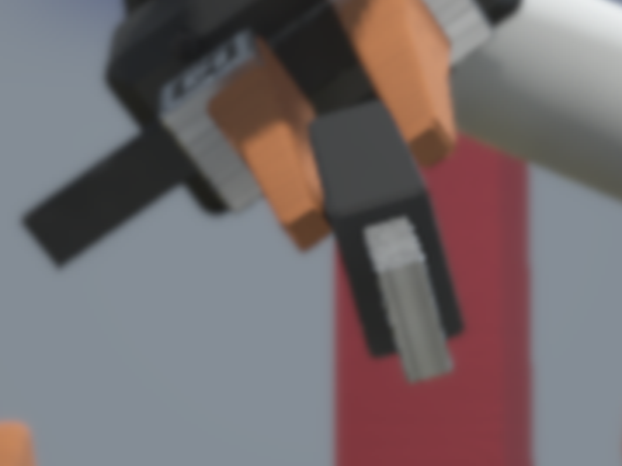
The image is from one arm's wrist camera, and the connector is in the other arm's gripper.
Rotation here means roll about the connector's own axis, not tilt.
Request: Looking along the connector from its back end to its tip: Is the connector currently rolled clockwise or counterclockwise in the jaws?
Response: counterclockwise
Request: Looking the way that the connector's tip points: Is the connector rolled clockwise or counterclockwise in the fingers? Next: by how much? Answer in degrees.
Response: counterclockwise, 19°
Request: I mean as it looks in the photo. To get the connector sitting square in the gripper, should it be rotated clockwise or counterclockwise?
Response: counterclockwise
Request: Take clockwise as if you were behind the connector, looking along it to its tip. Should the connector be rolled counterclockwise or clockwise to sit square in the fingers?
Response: clockwise
